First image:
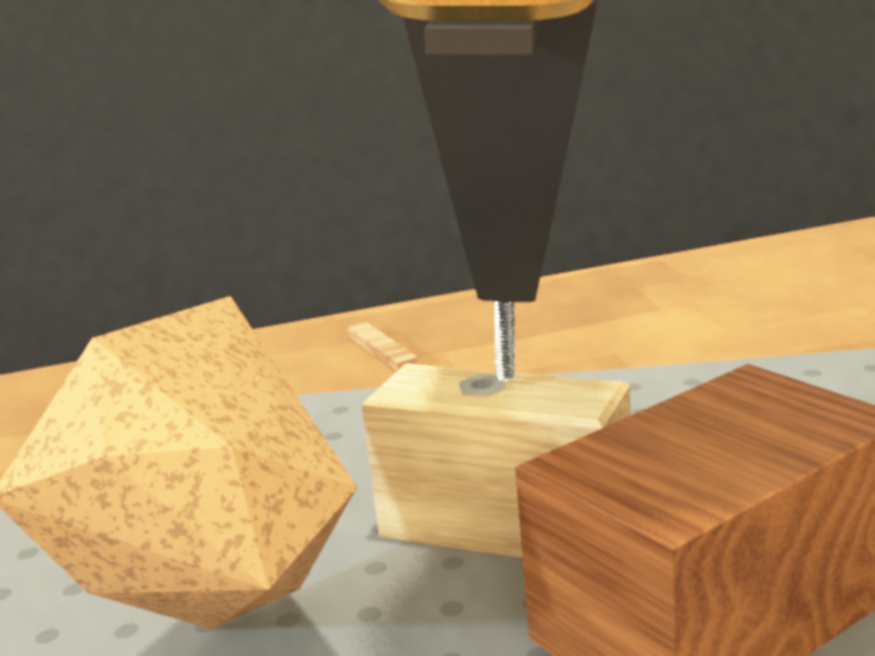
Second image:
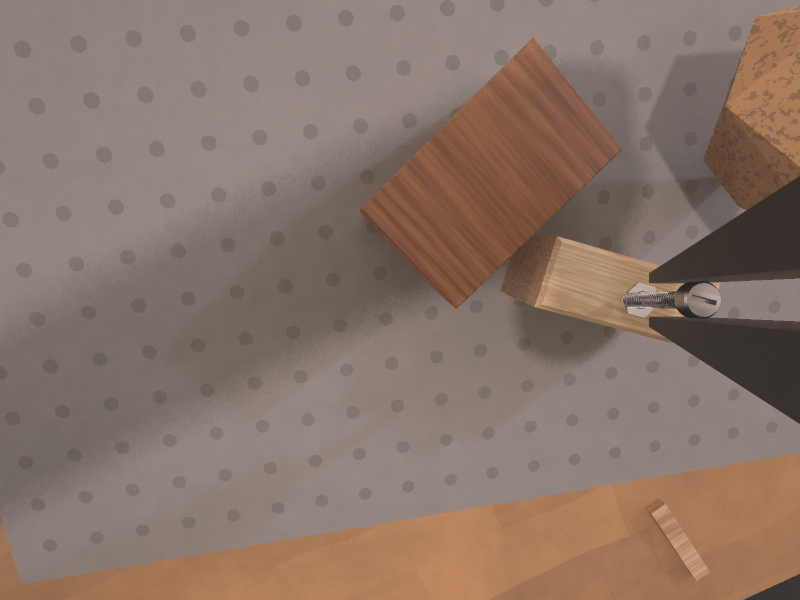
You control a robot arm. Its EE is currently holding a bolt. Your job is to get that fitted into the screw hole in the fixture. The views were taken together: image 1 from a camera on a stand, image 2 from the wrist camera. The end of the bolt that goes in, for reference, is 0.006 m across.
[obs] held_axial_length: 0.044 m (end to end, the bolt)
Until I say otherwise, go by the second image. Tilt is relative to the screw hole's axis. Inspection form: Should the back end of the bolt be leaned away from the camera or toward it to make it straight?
The back end should be leaned 7.0° away from the camera.
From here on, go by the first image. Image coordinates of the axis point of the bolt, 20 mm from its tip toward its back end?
(504, 318)
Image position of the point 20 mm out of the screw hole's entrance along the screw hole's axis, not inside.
(476, 321)
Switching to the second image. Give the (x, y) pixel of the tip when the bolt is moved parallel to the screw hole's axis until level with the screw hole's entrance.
(625, 299)
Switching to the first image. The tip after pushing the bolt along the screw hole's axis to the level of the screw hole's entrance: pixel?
(505, 383)
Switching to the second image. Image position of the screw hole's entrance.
(641, 300)
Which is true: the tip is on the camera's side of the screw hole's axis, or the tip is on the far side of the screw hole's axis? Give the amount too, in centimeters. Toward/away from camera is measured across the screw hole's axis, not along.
Camera's side, 0.71 cm
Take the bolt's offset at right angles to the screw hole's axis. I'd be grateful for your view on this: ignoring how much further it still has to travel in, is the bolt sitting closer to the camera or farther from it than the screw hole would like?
closer
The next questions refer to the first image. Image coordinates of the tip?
(505, 376)
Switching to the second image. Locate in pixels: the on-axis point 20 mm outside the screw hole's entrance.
(675, 309)
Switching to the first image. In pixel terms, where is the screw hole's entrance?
(482, 383)
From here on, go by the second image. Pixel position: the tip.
(628, 299)
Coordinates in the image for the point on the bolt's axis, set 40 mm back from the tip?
(695, 299)
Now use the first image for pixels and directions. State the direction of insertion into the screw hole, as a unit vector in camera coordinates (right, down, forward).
[0.10, 0.93, 0.35]
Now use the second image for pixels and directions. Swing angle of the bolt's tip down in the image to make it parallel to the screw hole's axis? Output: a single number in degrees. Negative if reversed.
-7.7
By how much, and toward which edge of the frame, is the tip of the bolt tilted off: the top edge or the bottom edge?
7.7° toward the bottom edge
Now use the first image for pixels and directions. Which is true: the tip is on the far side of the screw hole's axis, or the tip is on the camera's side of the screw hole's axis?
Camera's side
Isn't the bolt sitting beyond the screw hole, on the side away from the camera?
No
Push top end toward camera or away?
away
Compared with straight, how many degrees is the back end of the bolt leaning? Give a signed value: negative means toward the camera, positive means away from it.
-9.8°
